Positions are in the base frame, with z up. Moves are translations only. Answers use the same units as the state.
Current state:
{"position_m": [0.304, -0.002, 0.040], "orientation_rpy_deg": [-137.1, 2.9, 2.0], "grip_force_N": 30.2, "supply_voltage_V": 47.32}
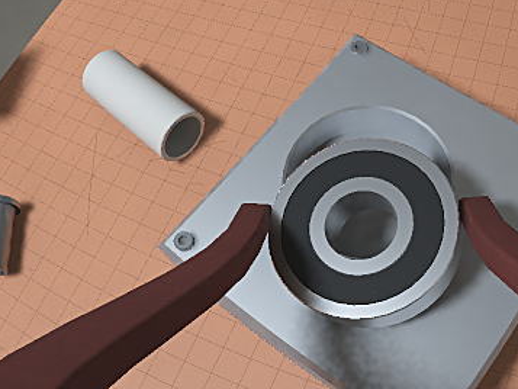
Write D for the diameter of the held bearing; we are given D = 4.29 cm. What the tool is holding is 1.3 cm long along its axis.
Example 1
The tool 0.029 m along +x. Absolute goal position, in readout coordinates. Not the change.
[0.333, -0.002, 0.040]
